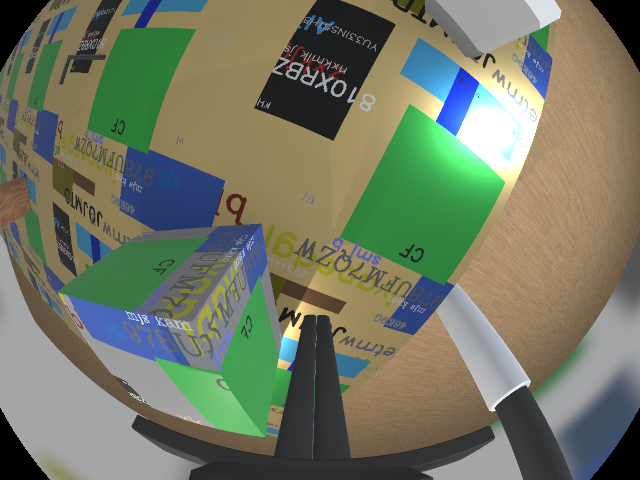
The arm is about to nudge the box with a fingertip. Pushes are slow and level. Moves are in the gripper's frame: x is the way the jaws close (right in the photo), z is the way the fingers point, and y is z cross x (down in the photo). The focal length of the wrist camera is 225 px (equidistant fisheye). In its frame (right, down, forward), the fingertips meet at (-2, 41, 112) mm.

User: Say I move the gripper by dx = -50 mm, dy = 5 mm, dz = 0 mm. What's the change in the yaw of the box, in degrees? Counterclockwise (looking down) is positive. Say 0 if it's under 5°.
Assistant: 0

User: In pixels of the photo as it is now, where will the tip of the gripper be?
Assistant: (228, 318)

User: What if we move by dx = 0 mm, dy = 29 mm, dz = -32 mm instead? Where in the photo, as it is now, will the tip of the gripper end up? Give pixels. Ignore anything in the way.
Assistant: (314, 399)

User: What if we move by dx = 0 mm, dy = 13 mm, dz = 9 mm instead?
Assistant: (316, 323)

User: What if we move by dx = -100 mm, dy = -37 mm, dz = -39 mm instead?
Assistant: (92, 281)

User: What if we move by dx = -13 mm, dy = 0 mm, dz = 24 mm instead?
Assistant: (296, 291)

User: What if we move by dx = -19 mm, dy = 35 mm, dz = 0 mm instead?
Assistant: (285, 356)

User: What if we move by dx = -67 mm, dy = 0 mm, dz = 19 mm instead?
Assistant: (211, 288)

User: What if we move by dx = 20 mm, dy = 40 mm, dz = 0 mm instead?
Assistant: (347, 362)
